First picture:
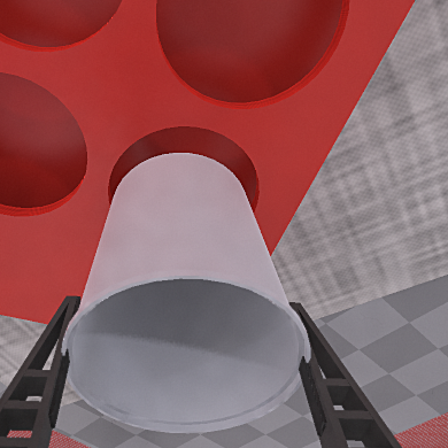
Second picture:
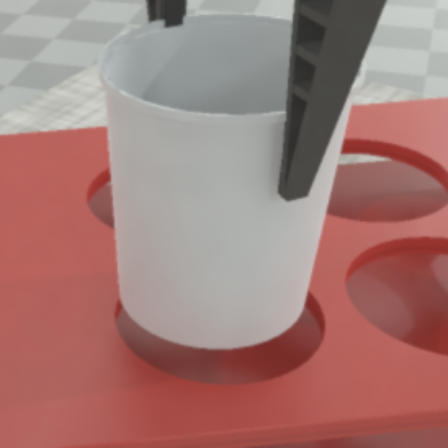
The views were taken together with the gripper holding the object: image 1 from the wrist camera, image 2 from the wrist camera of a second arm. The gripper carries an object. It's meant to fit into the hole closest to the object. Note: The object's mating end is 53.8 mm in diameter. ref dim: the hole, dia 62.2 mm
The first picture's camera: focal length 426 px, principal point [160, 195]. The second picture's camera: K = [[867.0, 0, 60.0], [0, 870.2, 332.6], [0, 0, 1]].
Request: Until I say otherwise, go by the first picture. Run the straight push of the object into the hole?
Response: Yes. It's lined up and straight, so push it straight in.
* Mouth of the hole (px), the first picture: [183, 196]
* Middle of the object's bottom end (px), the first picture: [179, 213]
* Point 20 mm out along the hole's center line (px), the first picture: [184, 225]
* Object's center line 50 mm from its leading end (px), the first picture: [182, 309]
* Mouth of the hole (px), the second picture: [218, 314]
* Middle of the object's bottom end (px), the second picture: [210, 289]
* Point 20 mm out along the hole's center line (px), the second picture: [223, 259]
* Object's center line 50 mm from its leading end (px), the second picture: [222, 132]
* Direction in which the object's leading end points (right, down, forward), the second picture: [0.05, 0.78, 0.63]
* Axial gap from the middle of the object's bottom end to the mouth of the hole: 8.8 mm
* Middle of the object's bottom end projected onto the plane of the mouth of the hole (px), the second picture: [208, 313]
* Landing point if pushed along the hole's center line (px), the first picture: [179, 200]
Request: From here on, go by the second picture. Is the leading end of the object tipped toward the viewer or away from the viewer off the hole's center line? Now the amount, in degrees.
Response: 0°
